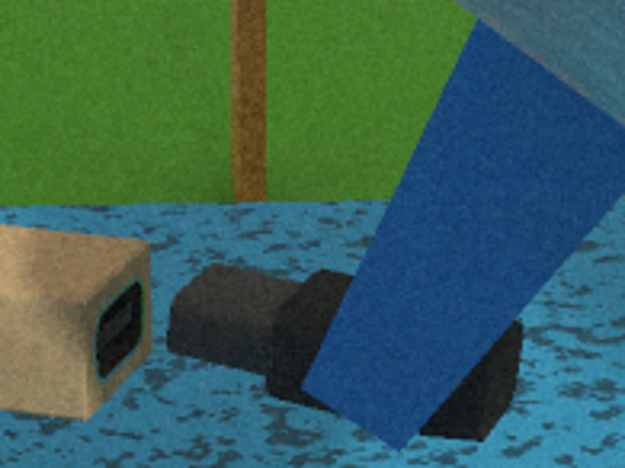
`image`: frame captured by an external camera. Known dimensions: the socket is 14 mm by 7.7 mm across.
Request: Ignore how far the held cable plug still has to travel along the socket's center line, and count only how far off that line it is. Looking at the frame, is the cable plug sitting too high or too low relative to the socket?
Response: Too high
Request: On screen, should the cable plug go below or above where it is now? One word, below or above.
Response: below
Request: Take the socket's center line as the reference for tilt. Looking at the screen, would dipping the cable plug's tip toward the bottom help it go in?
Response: Yes
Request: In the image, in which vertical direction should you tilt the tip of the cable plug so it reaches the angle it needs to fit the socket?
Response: Down
